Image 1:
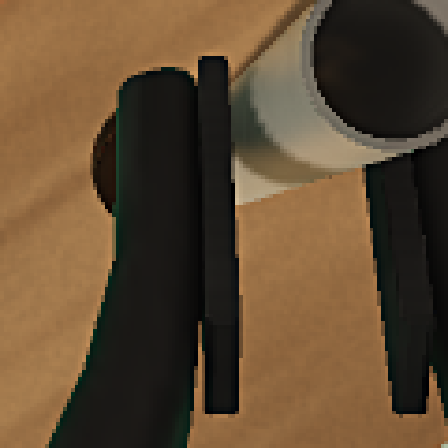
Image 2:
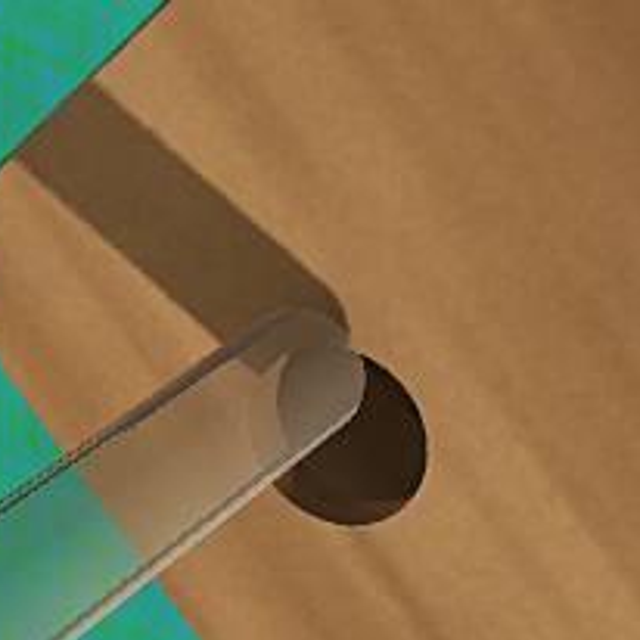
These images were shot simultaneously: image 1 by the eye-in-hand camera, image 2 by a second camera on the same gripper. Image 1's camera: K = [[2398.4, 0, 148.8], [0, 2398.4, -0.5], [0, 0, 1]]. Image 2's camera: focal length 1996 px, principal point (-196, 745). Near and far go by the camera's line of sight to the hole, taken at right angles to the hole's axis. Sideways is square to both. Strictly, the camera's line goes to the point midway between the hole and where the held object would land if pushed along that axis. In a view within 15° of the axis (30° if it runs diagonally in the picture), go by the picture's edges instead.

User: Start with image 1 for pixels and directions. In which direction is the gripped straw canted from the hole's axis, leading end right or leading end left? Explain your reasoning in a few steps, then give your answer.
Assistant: Leading end at (230, 155)
50 mm back along its center line: (288, 120)
If it were straight, that would be at (255, 100)
The difference has a component of 33.1 px right
At about 15.45 px/mm, that's 33.1 / 15.45 = 2.1 mm
Its back end leans asin(2.1 / 50) = 2° that way, so its leading end points left
=> Left

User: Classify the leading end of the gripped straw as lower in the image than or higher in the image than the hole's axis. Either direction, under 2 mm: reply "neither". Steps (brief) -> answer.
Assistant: Leading end at (230, 155), hole at (164, 164)
Gap along the axis ≈ 2.6 mm
Pushed straight in, it lands at (229, 158)
Its miss has a component of 6.4 px up in the image
Scale that way ≈ 11.57 px/mm
Offset = 6.4 / 11.57 = 0.6 mm
=> neither

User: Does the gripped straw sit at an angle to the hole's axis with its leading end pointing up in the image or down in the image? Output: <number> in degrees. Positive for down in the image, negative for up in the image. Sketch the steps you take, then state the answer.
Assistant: Leading end at (230, 155)
50 mm back along its center line: (288, 120)
If it were straight, that would be at (255, 100)
The difference has a component of 20.1 px down in the image
At about 15.41 px/mm, that's 20.1 / 15.41 = 1.3 mm
Its back end leans asin(1.3 / 50) = 1° that way, so its leading end points up in the image
=> -1

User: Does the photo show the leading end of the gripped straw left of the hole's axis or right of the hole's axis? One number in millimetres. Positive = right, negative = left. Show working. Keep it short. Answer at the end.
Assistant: Leading end at (230, 155), hole at (164, 164)
Gap along the axis ≈ 2.6 mm
Pushed straight in, it lands at (229, 158)
Its miss has a component of 64.5 px right
Scale that way ≈ 11.57 px/mm
Offset = 64.5 / 11.57 = 5.6 mm
=> 5.6

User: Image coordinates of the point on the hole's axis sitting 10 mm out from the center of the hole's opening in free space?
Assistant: (165, 156)

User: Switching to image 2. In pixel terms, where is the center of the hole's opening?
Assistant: (335, 437)

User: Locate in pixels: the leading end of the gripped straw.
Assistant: (301, 372)

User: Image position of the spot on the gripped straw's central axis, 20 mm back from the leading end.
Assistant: (140, 491)

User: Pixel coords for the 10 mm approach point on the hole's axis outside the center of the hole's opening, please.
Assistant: (260, 501)

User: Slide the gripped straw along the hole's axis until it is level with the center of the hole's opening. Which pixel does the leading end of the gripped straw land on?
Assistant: (321, 356)

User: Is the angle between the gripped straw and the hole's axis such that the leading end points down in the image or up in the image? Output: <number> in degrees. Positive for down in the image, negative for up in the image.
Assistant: 1

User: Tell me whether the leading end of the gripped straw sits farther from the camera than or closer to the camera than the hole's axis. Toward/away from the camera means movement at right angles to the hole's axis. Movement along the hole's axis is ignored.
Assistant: Closer

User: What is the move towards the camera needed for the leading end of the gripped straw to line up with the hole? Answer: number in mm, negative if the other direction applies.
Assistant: -3.1
